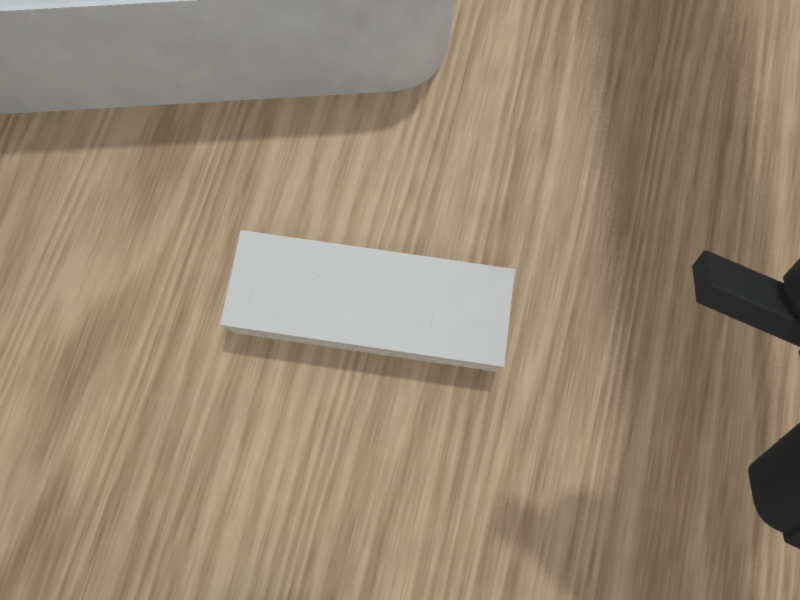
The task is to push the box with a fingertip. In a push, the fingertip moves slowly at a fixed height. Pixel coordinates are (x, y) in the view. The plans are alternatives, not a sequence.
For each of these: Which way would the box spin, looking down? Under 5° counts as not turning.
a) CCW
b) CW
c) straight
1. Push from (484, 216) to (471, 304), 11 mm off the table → b
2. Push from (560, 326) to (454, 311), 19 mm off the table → c
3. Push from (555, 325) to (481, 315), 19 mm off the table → c
